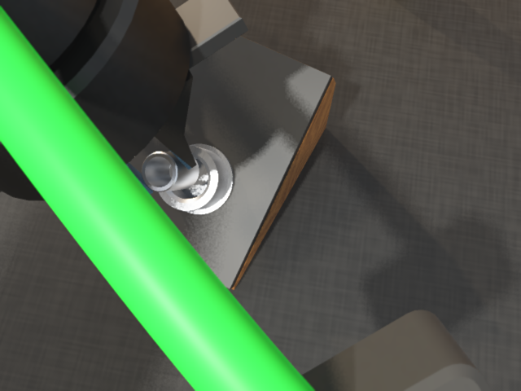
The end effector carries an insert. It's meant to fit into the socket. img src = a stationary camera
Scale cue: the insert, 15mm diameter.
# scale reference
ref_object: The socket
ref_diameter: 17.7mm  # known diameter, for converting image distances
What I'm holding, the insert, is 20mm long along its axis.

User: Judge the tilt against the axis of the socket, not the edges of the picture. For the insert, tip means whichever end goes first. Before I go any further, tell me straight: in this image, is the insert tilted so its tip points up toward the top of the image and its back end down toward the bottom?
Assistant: Yes
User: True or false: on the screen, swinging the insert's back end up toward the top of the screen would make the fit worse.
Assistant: False
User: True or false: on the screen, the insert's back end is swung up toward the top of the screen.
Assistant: False
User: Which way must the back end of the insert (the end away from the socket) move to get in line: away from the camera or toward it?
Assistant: Toward it
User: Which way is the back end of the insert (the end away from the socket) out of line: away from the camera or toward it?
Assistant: Away from the camera
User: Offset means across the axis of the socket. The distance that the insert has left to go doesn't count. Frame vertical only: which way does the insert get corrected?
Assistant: Toward the bottom
